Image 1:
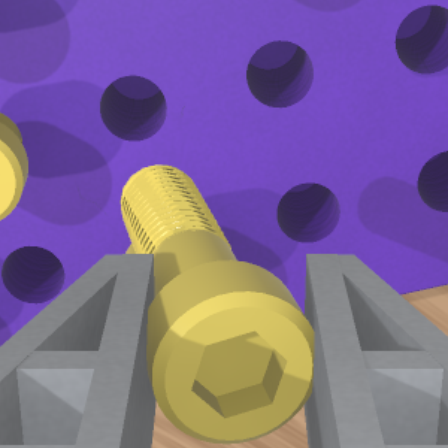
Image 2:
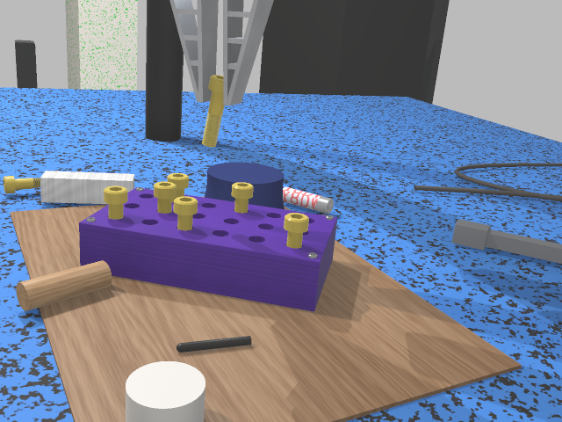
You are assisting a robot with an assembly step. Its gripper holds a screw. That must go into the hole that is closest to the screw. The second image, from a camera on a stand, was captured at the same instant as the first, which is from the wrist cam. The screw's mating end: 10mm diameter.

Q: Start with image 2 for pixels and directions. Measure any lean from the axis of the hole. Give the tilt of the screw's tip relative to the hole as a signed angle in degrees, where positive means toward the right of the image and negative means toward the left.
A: -8°
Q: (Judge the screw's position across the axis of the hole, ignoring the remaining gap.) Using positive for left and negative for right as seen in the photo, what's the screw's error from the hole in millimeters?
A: -5.6 mm
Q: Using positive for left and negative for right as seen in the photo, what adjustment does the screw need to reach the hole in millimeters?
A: +5.6 mm
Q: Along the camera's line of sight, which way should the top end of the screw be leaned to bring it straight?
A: Away from the camera
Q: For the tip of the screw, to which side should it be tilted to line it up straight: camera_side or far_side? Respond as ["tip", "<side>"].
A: ["tip", "camera_side"]
